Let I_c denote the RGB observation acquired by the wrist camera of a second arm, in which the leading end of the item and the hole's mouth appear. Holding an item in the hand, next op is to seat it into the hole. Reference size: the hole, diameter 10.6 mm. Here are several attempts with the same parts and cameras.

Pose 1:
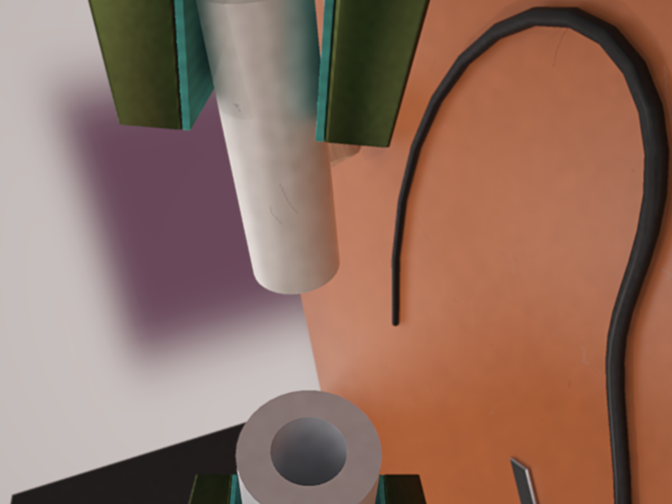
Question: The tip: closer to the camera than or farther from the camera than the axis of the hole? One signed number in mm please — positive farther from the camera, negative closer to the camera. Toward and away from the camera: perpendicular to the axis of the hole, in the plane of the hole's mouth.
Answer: +6.1

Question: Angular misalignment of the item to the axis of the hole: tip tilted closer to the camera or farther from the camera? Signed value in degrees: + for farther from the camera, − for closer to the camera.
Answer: -3

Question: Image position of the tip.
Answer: [296, 264]

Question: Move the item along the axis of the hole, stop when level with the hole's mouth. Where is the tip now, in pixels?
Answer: [298, 412]

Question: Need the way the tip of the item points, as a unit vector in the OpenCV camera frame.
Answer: [0.10, 0.75, 0.66]

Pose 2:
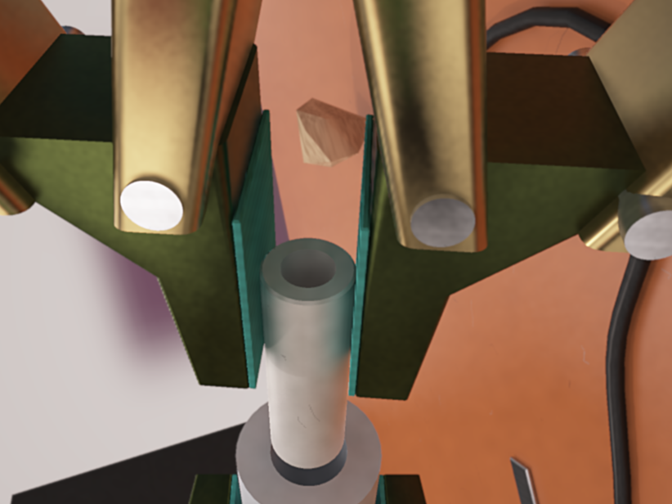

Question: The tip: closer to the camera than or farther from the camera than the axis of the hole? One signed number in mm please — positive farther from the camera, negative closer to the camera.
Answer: +0.1

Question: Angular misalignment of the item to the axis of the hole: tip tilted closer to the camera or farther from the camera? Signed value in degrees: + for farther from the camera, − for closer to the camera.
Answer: 0

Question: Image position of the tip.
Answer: [307, 434]

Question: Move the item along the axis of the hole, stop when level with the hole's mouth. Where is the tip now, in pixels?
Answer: [307, 449]

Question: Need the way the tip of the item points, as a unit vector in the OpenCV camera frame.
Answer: [-0.01, 0.72, 0.69]

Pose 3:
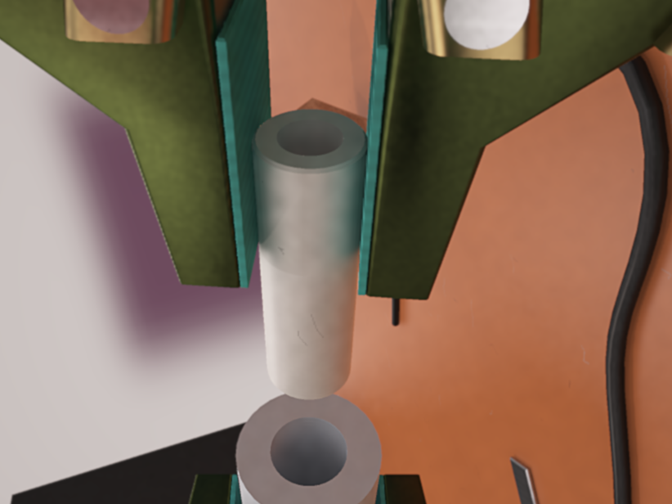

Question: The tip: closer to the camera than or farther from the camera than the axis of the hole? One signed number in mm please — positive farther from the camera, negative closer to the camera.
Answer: 0.0

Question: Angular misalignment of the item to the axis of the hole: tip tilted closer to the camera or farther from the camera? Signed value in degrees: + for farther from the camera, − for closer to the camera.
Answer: 0

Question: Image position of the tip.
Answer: [309, 364]

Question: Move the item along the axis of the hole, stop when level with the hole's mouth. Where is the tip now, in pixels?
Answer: [308, 450]

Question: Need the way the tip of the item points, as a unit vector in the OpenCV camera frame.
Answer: [-0.01, 0.72, 0.69]
